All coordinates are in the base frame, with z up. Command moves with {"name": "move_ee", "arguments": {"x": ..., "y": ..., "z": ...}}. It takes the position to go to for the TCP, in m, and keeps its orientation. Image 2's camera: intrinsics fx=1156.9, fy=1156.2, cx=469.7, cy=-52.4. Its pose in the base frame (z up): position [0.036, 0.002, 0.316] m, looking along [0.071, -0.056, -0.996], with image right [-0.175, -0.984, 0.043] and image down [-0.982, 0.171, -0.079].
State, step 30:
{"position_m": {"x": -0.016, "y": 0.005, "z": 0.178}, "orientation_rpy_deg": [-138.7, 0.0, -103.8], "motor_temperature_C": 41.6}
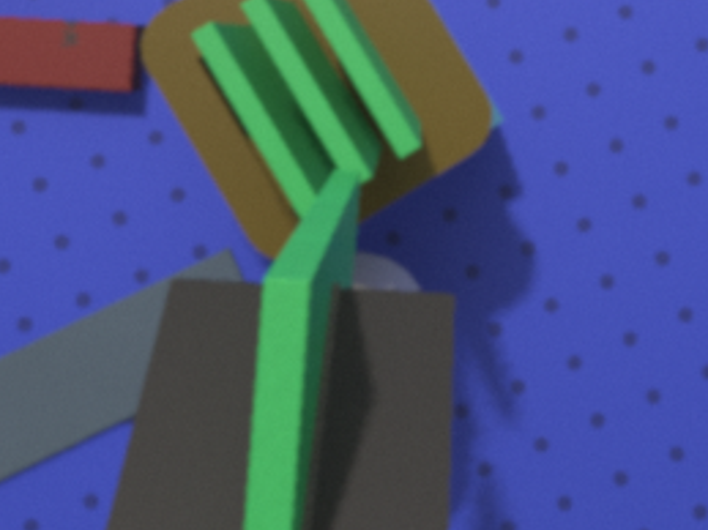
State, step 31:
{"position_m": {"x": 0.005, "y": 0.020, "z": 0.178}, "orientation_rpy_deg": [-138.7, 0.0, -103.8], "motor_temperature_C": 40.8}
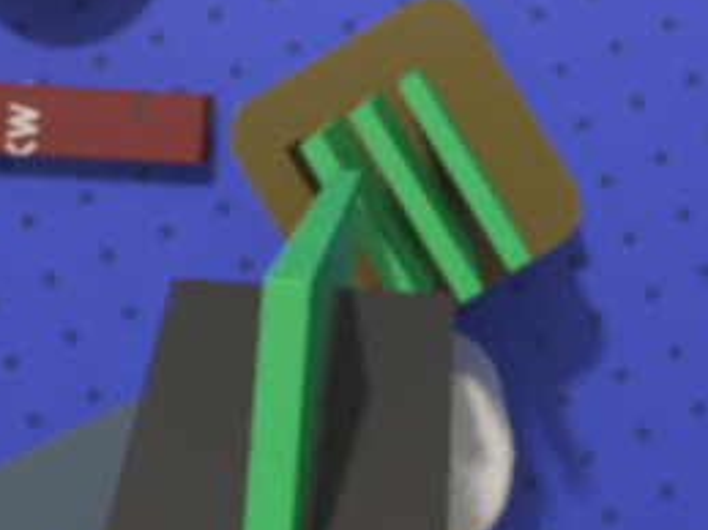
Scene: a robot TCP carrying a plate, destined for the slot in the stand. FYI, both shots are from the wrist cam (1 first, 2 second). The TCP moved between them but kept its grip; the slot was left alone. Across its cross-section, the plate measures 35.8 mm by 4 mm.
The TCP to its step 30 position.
{"name": "move_ee", "arguments": {"x": -0.016, "y": 0.005, "z": 0.178}}
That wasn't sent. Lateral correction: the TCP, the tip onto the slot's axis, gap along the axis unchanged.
{"name": "move_ee", "arguments": {"x": 0.007, "y": 0.024, "z": 0.178}}
